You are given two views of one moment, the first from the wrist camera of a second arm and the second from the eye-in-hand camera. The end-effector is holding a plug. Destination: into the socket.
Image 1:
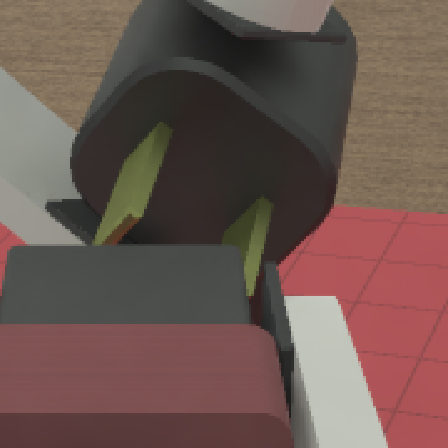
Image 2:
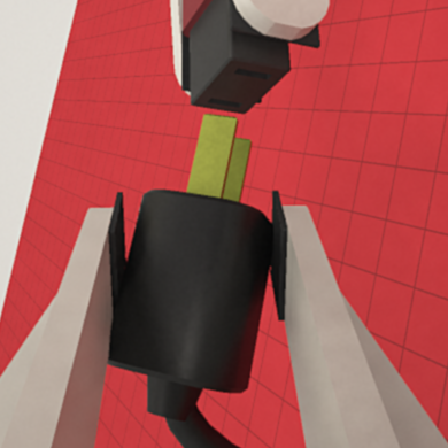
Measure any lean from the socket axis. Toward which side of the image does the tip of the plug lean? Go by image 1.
Left
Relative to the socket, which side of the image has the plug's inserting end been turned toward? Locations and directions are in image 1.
Left
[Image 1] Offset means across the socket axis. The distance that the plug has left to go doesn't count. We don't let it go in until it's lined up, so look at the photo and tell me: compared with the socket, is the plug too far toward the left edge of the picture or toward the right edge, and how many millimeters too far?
Toward the right edge, 4.3 mm
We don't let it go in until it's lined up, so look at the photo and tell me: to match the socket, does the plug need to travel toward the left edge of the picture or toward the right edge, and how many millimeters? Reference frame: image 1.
Toward the left edge, 4.3 mm
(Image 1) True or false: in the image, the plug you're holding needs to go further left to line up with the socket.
True
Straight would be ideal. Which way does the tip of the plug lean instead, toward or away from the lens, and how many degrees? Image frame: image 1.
Away from the lens, 9°
